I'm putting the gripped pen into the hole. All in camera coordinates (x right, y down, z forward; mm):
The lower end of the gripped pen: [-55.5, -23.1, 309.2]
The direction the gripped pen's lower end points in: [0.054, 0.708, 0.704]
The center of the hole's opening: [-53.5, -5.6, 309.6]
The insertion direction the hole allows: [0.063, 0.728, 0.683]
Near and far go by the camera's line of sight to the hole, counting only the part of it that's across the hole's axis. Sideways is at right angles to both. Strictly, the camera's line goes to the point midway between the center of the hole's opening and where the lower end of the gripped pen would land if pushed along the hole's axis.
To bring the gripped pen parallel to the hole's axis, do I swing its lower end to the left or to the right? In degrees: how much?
0 degrees
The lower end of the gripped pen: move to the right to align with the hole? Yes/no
No
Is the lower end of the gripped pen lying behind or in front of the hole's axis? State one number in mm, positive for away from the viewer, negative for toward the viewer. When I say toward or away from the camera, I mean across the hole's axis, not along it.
11.6
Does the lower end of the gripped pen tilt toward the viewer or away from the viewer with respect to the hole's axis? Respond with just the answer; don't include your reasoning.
Away
